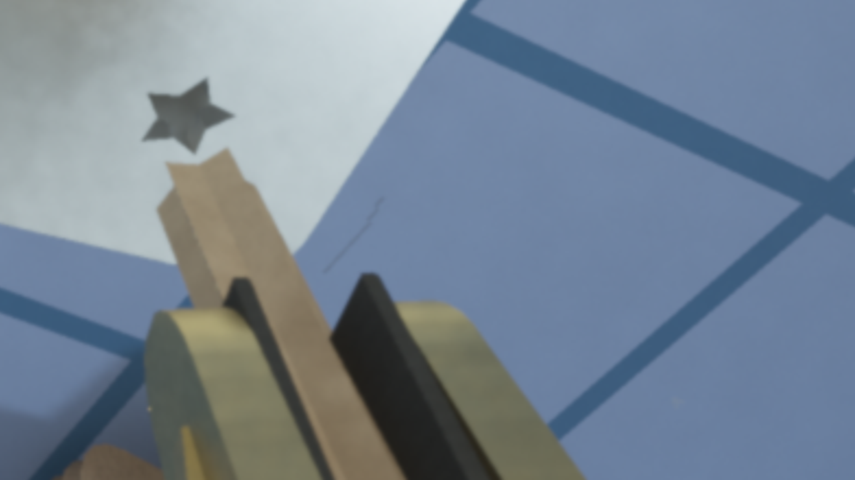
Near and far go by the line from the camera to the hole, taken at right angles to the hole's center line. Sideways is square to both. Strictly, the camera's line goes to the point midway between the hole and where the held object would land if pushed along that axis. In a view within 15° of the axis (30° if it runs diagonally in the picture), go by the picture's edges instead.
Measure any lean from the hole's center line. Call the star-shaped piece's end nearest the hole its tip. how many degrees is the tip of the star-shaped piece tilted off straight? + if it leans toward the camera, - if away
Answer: +1.5°
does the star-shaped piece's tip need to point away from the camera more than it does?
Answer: yes
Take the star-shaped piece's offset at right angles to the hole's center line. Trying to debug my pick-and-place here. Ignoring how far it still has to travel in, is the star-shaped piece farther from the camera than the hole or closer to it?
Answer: Closer
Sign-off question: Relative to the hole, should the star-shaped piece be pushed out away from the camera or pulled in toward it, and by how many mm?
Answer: Out away from the camera, 3 mm
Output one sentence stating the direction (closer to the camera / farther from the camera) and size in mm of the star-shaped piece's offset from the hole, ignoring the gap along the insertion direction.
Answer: The star-shaped piece is 3 mm closer to the camera.
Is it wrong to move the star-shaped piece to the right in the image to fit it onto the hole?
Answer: No
